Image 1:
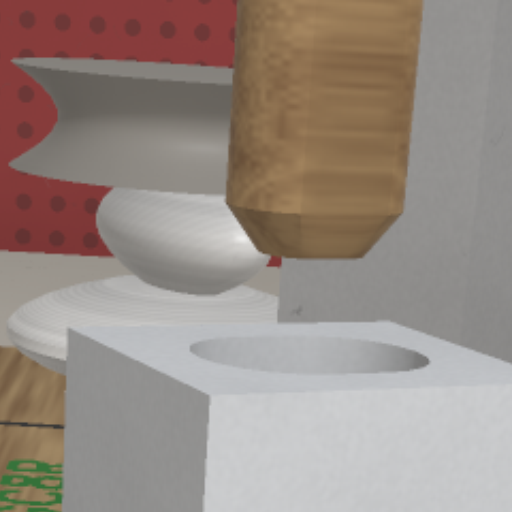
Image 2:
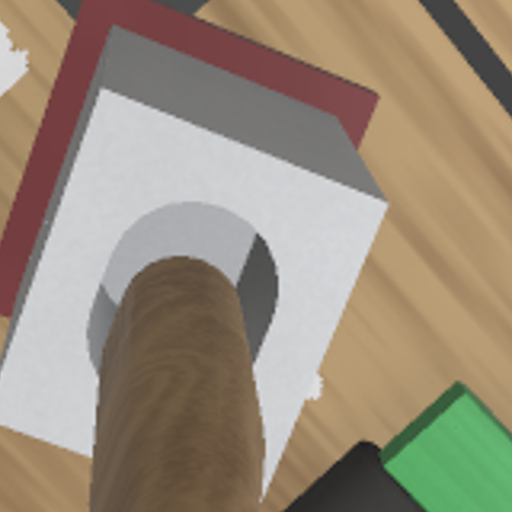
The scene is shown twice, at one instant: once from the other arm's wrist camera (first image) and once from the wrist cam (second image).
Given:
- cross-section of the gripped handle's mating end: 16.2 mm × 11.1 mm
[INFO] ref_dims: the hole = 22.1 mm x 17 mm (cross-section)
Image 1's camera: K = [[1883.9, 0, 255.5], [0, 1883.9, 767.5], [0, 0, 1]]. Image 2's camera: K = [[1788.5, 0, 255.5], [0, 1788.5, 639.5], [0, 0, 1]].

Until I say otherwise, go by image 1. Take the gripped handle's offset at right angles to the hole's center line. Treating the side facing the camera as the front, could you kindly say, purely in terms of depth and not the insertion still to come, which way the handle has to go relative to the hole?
Toward the front
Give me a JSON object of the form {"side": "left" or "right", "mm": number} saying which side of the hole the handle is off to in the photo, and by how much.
{"side": "left", "mm": 0.6}
